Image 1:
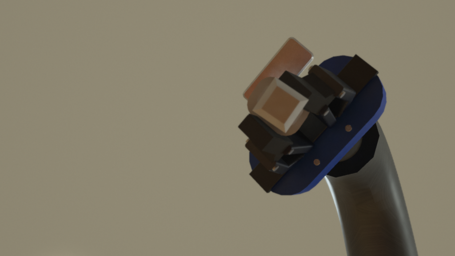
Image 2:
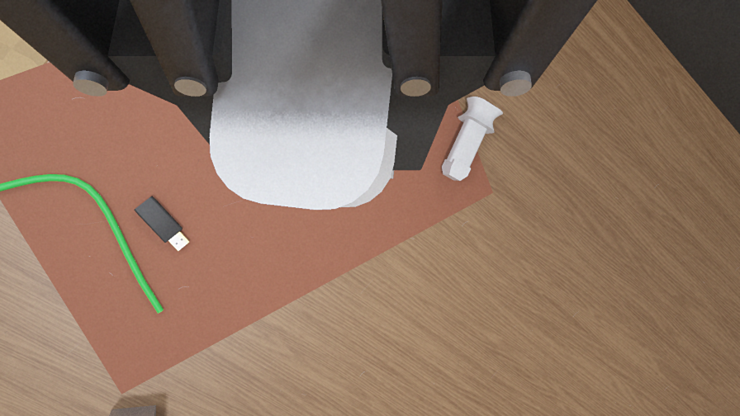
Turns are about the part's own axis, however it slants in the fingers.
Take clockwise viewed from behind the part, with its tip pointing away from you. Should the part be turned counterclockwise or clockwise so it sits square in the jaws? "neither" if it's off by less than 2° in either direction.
Counterclockwise

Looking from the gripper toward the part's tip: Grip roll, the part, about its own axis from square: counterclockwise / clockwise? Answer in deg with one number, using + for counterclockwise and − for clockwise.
-6

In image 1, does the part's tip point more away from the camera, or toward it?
Toward
